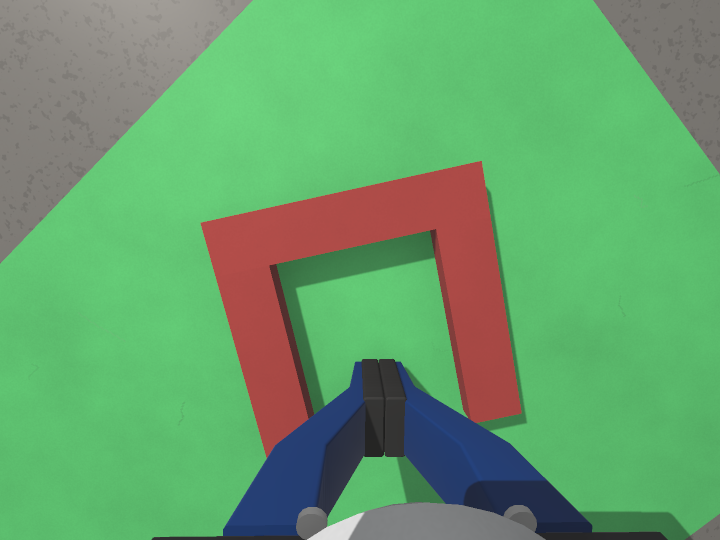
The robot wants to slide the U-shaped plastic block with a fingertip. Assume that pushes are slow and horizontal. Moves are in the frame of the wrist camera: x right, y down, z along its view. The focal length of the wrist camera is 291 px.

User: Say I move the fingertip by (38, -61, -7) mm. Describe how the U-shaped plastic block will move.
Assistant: It slides, and turns counterclockwise by about 20° (seen from above).
